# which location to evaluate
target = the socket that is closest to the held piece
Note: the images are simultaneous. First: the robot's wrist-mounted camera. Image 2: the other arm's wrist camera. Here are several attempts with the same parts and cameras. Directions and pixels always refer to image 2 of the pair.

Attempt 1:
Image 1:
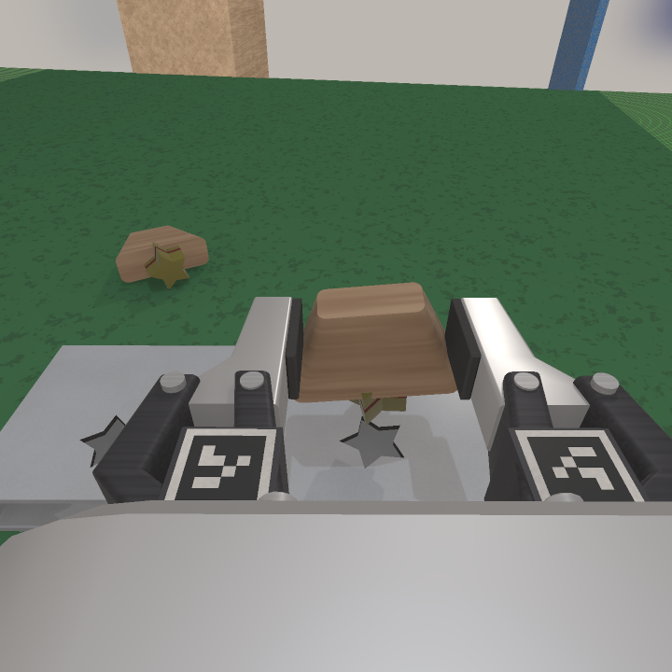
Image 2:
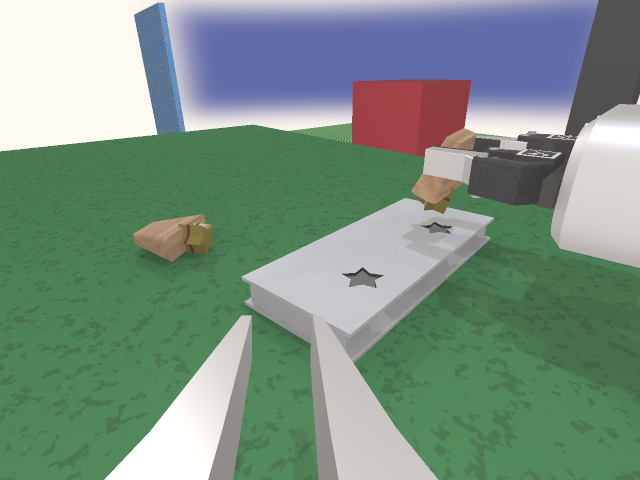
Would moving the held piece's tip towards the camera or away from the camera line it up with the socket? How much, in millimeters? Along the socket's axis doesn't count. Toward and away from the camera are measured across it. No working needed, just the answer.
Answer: 2.1 mm towards

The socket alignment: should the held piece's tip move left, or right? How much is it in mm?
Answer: 5.4 mm right

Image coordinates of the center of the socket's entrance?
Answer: (437, 228)

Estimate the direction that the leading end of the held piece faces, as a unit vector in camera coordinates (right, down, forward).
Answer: [-0.15, 0.75, 0.65]

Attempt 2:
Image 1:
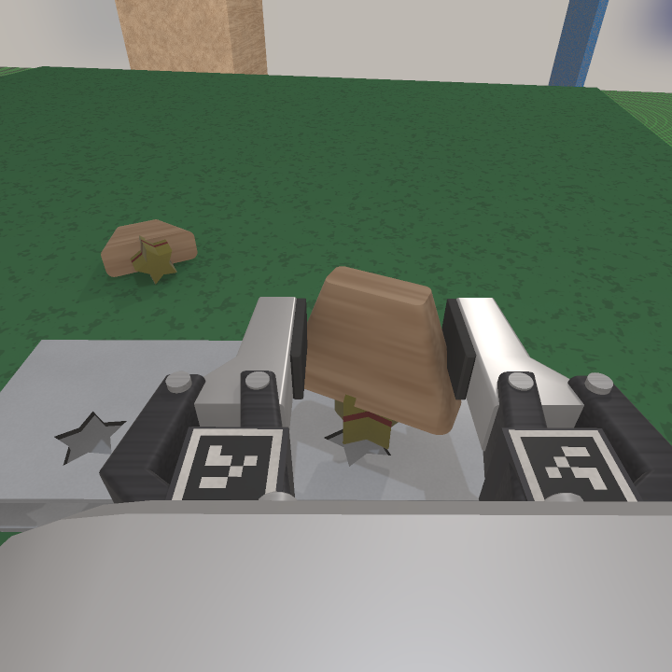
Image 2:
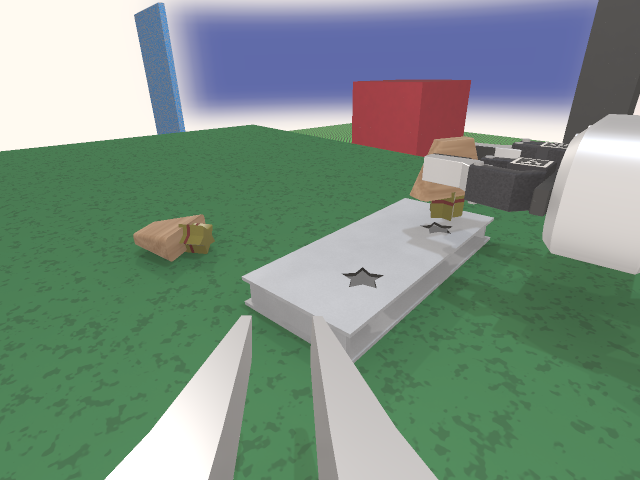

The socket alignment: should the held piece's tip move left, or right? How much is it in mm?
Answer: 3.0 mm left

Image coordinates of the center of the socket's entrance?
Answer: (437, 228)

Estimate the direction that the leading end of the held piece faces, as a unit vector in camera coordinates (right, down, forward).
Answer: [0.02, 0.91, 0.42]
